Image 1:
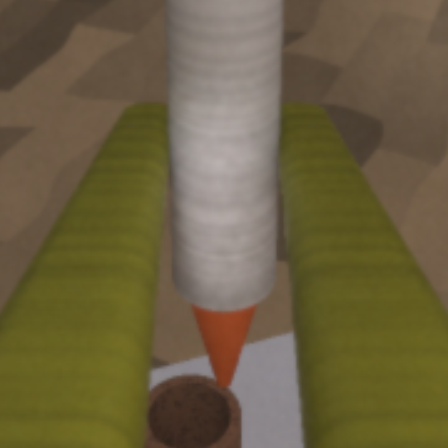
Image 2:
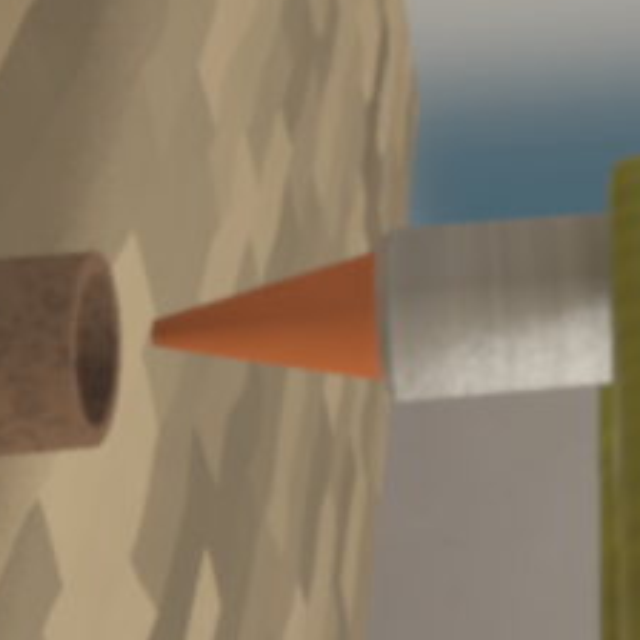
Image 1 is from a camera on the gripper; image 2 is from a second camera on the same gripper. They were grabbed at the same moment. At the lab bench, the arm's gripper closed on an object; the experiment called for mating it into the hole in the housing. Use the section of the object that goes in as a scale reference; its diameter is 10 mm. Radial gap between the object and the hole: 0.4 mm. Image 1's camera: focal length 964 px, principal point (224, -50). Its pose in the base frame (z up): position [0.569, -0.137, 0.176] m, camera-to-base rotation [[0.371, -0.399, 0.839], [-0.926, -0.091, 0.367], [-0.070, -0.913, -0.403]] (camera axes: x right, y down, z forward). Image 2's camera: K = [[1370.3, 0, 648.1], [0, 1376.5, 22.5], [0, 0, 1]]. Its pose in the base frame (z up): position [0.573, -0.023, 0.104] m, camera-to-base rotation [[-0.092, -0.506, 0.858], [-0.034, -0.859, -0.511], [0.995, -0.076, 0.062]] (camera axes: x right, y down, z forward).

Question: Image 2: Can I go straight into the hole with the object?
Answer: Not yet. Shift the object 0.7 mm down in the image and 5.4 mm closer to the camera. Then push it straight in.
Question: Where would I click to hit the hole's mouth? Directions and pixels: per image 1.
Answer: (189, 415)
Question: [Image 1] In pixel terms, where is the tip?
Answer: (224, 381)
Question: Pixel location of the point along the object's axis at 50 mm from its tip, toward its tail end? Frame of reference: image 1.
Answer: (224, 48)
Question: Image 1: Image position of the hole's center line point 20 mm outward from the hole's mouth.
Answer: (187, 295)
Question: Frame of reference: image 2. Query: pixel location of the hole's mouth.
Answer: (97, 348)
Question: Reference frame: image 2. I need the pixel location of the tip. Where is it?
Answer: (153, 333)
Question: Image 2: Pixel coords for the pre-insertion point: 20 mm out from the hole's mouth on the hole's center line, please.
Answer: (380, 325)
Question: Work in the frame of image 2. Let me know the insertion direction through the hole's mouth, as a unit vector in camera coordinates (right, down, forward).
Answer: [-0.99, 0.05, -0.13]
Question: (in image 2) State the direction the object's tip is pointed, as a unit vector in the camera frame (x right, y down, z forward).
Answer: [-0.99, 0.05, -0.13]
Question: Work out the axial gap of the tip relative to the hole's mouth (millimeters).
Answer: 2.7 mm
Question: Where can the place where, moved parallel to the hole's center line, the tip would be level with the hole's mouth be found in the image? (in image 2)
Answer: (116, 336)
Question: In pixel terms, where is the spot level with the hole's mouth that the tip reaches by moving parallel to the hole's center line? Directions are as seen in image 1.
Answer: (224, 396)
